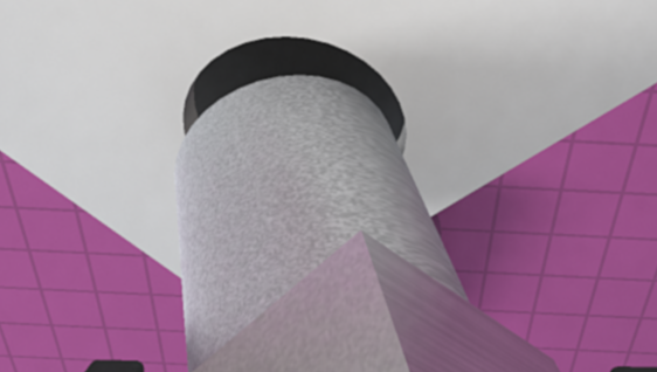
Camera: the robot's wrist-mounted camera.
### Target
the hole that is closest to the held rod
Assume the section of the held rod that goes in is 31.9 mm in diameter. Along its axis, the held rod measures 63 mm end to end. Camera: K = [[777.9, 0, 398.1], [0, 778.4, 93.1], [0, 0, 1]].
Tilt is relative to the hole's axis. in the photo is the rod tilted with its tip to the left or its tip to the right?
left
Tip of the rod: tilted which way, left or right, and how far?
16.2° to the left
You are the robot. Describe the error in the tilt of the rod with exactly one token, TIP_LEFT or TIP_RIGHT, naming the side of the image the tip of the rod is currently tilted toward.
TIP_LEFT
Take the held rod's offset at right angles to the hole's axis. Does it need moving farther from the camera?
No.
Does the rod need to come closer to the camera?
Yes.
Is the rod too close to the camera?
No.
